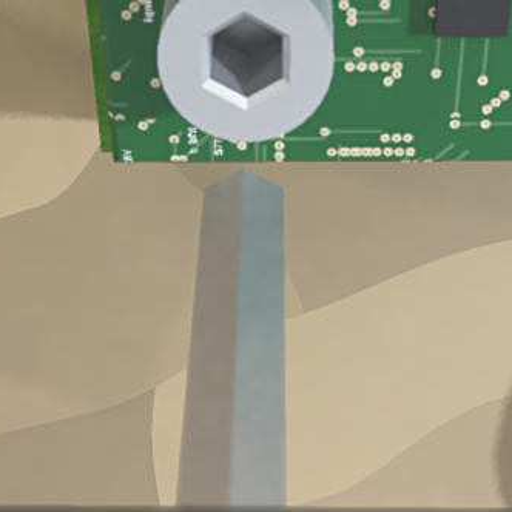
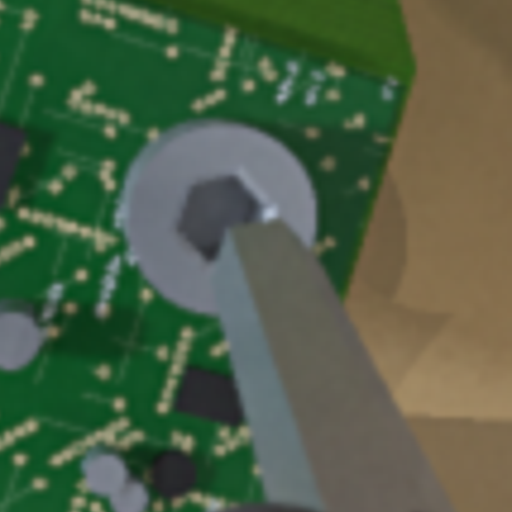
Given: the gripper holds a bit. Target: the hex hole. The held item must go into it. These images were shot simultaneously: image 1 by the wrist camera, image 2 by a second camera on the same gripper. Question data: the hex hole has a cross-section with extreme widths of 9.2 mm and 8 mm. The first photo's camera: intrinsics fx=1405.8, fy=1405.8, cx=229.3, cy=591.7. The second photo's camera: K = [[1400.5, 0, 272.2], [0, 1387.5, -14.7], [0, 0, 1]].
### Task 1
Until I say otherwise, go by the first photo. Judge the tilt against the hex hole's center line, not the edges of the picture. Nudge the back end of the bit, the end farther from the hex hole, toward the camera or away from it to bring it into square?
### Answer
Away from it

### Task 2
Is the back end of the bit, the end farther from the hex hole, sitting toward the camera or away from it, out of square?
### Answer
Toward the camera

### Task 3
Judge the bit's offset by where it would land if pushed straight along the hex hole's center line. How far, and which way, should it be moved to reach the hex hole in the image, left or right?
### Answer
0.7 mm left

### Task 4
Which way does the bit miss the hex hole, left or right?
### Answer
right
